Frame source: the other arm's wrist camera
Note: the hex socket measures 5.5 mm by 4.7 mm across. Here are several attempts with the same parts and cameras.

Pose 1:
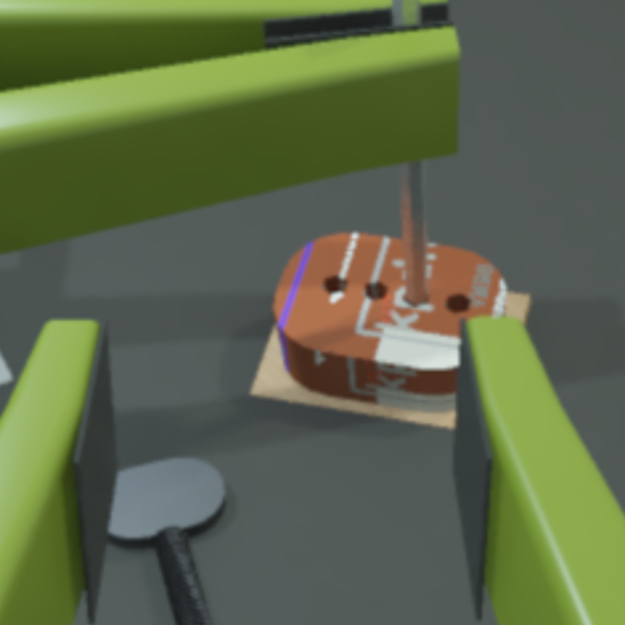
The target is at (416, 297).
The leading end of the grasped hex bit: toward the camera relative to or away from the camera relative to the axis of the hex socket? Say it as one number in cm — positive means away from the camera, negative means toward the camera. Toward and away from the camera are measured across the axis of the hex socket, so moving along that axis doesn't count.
0.0
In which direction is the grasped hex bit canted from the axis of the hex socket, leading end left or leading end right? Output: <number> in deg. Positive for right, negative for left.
0.1
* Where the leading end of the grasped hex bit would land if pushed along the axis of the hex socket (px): (417, 297)
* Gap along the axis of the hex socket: 0.0 cm

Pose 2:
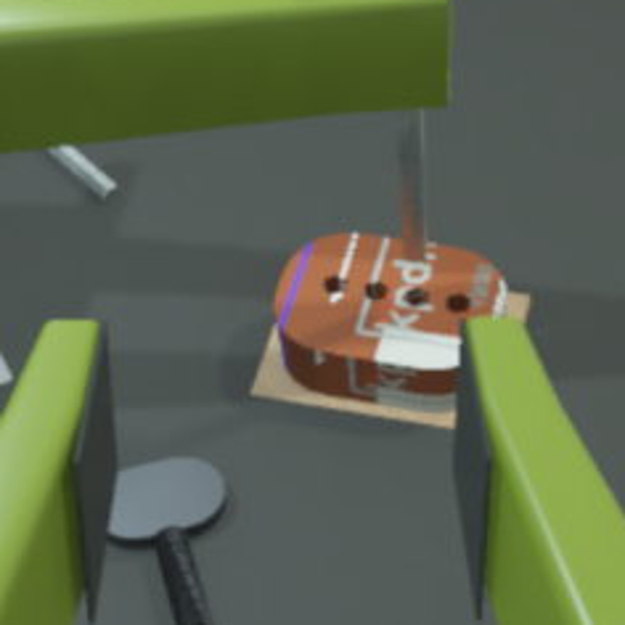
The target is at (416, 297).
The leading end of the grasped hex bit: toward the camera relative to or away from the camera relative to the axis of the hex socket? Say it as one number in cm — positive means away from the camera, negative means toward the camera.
0.0
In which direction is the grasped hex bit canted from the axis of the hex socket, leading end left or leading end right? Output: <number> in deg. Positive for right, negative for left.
0.0
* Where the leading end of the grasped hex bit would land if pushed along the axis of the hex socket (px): (416, 297)
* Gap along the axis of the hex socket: 1.2 cm

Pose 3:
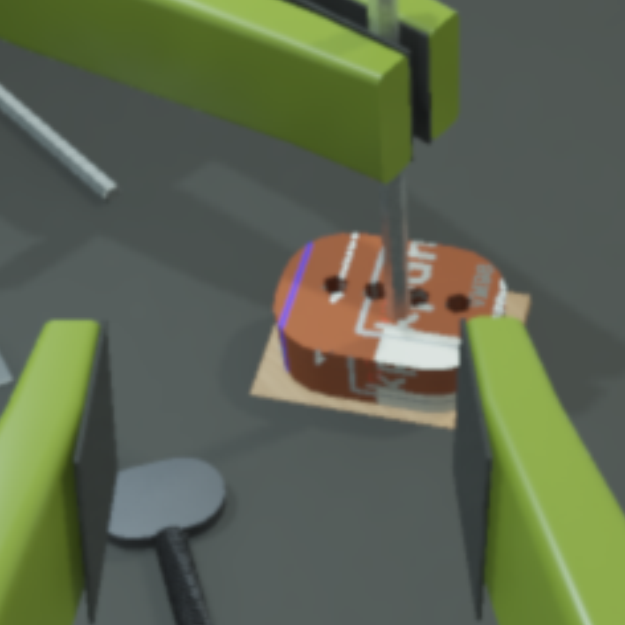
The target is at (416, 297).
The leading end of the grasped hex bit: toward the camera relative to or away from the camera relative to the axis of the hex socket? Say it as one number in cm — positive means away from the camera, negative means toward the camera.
-0.8
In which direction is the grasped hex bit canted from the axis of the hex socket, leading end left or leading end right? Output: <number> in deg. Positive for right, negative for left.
0.0
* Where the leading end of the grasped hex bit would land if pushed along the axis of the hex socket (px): (399, 331)
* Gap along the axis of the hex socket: 0.5 cm

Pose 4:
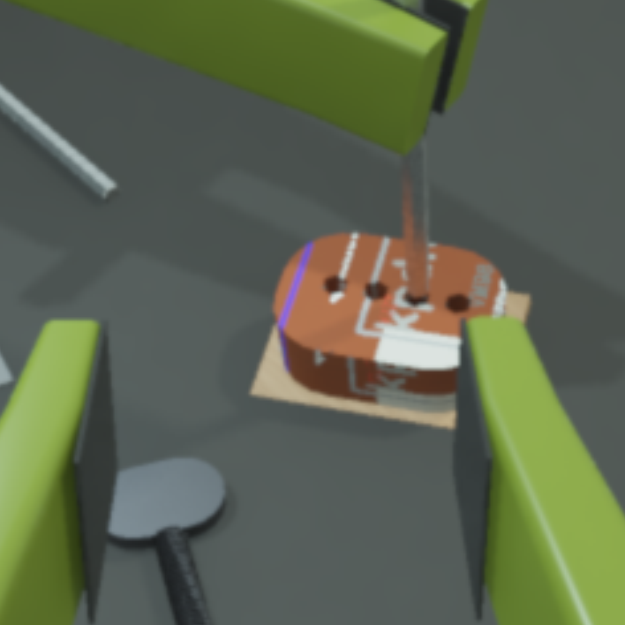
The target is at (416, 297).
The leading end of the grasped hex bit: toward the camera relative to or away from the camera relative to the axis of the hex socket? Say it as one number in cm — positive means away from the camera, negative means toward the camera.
0.0
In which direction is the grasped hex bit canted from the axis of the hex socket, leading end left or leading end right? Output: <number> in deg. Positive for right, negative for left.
0.0
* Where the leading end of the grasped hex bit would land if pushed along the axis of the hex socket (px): (418, 297)
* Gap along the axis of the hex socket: 0.2 cm

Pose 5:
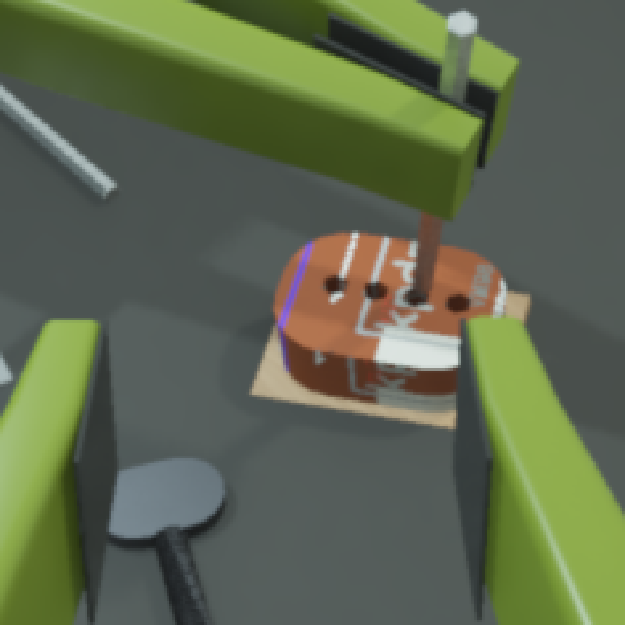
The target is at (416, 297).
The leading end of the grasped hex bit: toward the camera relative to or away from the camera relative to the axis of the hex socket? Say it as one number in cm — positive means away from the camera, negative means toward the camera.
0.3
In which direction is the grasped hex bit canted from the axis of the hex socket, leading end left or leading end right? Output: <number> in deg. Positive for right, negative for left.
-4.7
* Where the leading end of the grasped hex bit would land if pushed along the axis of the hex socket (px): (422, 286)
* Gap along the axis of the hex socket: 0.1 cm

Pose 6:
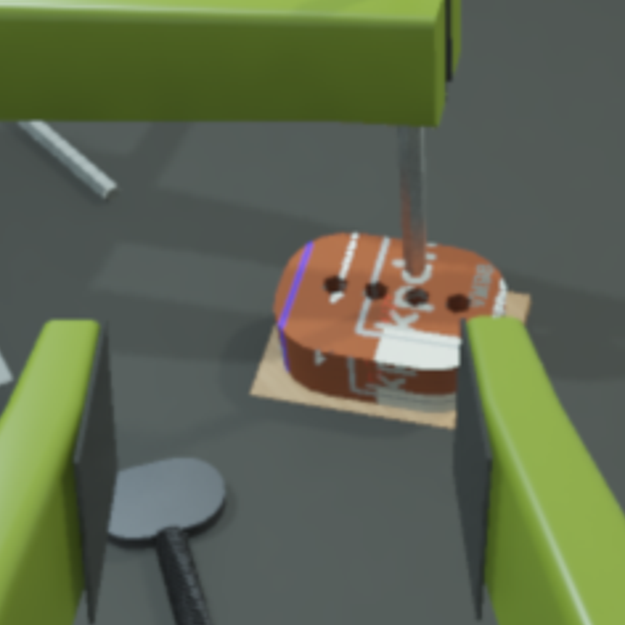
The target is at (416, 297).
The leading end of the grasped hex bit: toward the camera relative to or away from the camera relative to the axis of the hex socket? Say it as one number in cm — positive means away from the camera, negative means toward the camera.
0.0
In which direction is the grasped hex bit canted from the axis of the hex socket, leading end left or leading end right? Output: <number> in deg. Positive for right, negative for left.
0.0
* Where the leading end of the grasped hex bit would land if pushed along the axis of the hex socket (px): (416, 297)
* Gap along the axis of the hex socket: 0.8 cm

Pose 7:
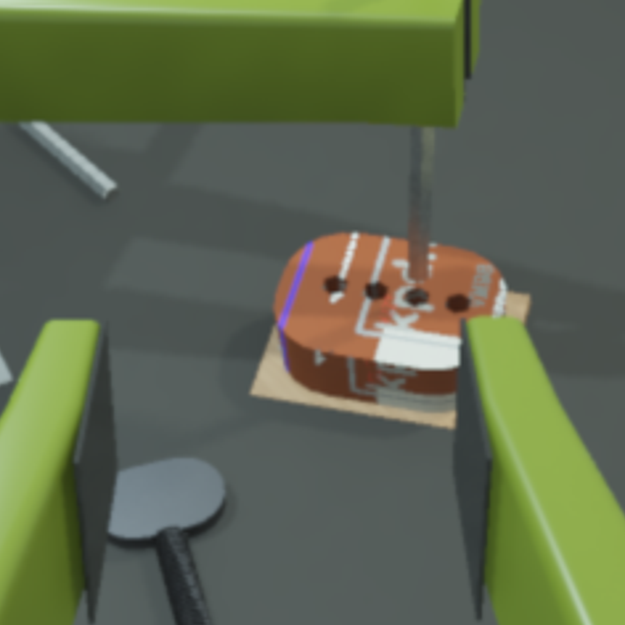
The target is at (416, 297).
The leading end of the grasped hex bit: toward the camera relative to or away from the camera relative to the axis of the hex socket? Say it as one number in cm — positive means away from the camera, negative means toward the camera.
-0.1
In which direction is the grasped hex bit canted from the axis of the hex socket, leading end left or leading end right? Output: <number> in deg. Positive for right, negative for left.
-2.8
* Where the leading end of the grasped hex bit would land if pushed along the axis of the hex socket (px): (418, 301)
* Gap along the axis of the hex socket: 0.8 cm
